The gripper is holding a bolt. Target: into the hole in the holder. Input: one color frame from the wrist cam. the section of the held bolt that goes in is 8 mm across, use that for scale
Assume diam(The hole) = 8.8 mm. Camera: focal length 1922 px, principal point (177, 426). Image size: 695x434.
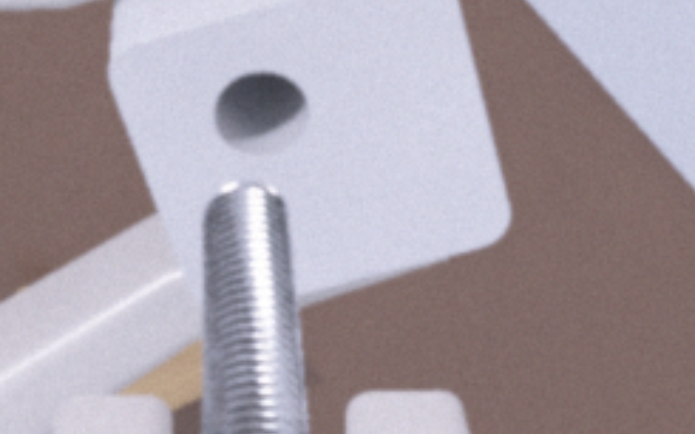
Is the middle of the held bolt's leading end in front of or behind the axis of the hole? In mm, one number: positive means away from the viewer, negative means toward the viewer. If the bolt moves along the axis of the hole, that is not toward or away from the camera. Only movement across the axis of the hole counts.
3.6

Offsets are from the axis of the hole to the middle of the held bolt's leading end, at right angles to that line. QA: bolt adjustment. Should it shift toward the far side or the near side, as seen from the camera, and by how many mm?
Near side, 3.6 mm

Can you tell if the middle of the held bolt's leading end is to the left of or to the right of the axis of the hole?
Left

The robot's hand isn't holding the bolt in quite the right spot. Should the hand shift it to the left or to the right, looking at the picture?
It should shift it to the right.

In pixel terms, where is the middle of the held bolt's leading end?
(246, 217)

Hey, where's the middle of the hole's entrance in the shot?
(261, 114)

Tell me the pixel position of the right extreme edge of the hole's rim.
(309, 111)

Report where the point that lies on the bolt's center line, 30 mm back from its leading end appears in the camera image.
(254, 416)

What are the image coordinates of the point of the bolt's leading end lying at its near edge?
(243, 179)

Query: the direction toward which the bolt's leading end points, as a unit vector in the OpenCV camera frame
[0.01, -0.59, 0.81]

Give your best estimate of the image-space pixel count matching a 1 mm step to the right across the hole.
10.9

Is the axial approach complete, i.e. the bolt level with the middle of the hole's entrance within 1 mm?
No

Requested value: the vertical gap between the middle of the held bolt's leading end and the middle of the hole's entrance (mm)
12.0 mm

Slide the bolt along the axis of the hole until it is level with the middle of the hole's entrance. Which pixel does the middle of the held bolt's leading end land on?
(242, 149)

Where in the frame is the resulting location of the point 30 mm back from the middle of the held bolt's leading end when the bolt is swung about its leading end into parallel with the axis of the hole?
(256, 425)
